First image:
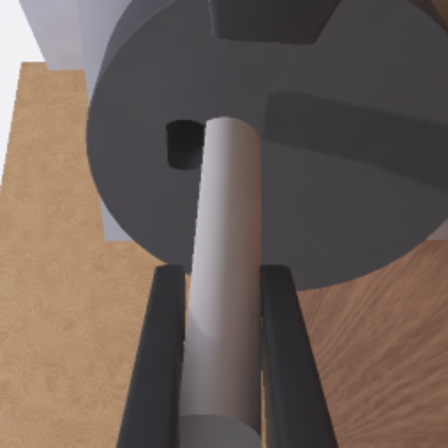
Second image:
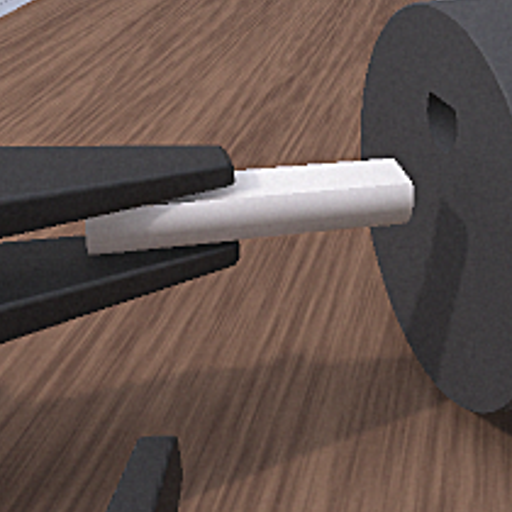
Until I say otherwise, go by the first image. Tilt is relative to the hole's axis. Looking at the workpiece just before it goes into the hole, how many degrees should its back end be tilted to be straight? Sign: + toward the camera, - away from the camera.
+4°
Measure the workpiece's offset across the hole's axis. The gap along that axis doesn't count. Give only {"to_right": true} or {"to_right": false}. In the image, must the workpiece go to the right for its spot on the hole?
{"to_right": false}
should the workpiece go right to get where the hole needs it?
no
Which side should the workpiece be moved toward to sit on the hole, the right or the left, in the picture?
left
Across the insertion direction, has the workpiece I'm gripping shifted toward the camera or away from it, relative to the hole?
It has shifted toward the camera.
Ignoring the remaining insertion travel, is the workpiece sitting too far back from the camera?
No.
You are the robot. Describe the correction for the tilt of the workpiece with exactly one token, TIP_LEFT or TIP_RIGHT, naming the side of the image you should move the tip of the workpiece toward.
TIP_LEFT
